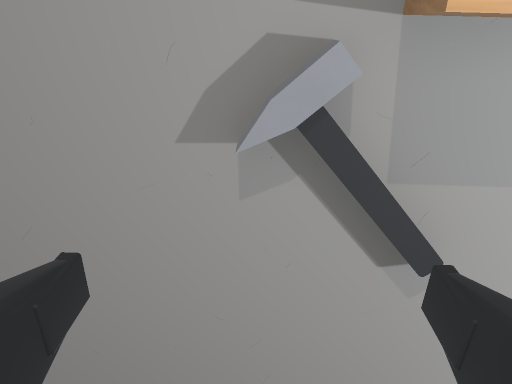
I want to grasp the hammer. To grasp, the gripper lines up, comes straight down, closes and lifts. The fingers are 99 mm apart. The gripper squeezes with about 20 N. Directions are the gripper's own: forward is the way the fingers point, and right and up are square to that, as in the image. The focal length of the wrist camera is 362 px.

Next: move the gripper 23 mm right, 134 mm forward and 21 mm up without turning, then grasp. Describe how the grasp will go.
It's held firmly, and lifts cleanly.
